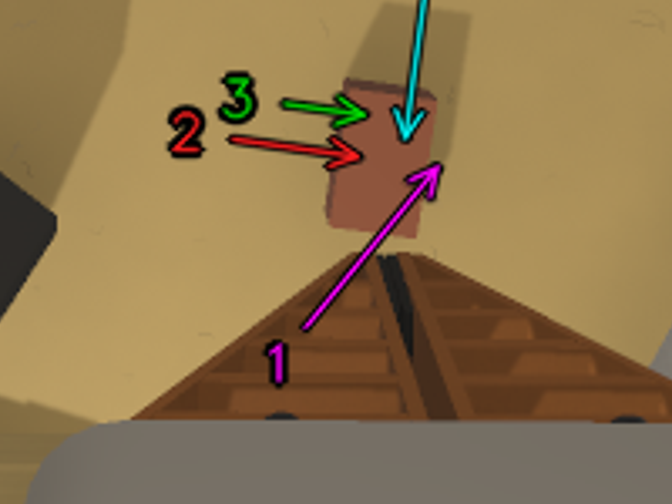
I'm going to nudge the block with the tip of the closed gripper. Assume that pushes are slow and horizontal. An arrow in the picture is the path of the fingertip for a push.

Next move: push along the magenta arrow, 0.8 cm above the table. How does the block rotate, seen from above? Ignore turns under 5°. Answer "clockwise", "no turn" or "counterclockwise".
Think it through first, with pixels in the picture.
The push goes from [305, 327] to [436, 168].
In the picture, it goes mostly up.
The center of mass is at [379, 156].
The push's line passes right of the center of mass.
Pushing up, right of the center of mass, turns it counterclockwise.
Answer: counterclockwise
